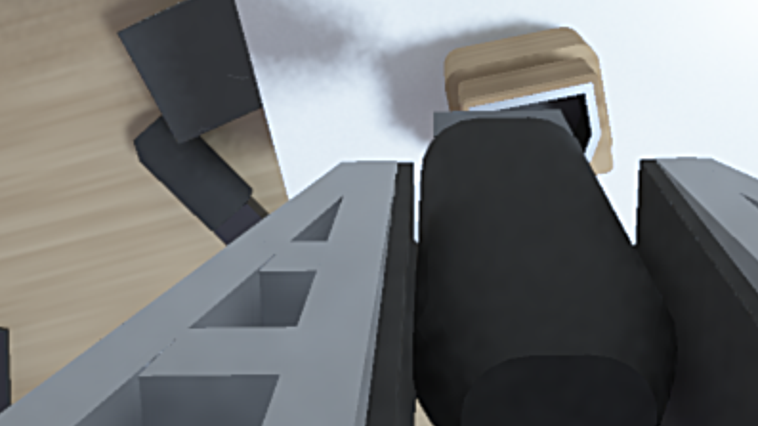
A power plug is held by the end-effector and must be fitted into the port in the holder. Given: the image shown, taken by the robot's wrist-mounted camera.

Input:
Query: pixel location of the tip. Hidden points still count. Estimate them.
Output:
(496, 150)
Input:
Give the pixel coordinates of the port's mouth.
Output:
(538, 137)
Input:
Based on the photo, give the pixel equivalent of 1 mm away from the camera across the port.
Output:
6.6
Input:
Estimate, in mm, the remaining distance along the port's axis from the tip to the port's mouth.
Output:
17.3 mm
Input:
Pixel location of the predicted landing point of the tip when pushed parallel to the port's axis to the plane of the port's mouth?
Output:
(486, 106)
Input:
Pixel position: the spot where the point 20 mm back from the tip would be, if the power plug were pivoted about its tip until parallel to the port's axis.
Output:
(513, 225)
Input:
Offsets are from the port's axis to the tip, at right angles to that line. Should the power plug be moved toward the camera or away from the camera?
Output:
away from the camera
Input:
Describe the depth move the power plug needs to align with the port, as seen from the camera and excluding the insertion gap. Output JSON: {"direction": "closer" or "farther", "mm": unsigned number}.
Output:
{"direction": "farther", "mm": 6.7}
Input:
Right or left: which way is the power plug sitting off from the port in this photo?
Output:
left
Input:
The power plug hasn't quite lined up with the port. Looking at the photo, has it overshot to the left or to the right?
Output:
It has overshot to the left.
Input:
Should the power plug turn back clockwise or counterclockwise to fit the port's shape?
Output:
counterclockwise
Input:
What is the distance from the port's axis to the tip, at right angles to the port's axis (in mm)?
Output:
8.8
